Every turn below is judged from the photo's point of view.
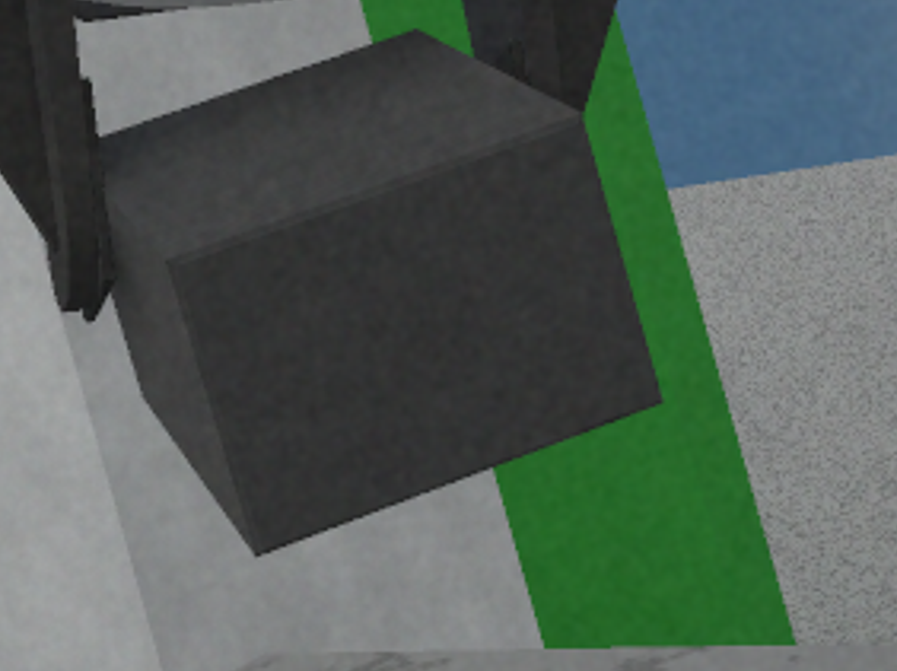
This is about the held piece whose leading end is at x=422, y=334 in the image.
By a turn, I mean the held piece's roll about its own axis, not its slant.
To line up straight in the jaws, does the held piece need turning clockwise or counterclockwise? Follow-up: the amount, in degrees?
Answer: 14 deg clockwise
